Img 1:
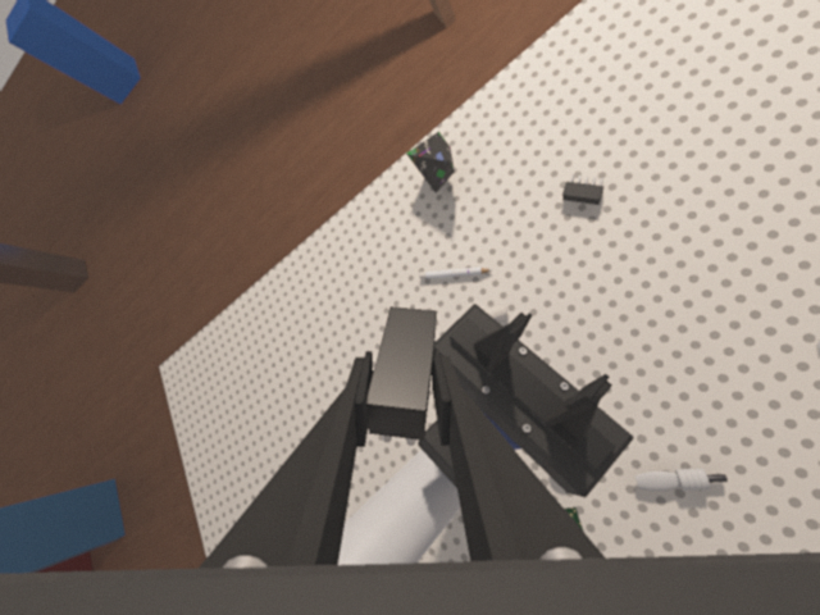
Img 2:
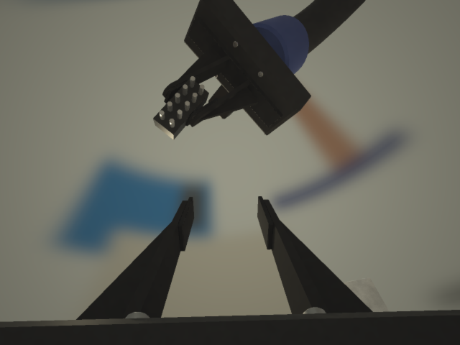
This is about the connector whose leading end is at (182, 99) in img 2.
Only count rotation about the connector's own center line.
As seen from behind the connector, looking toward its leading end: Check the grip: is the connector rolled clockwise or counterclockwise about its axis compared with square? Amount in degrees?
Clockwise, 9°

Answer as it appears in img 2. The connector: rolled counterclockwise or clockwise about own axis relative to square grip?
Counterclockwise

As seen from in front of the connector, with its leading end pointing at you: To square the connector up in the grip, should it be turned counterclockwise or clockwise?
Clockwise

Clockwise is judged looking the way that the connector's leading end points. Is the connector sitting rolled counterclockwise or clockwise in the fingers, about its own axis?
Clockwise

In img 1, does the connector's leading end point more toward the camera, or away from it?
Away
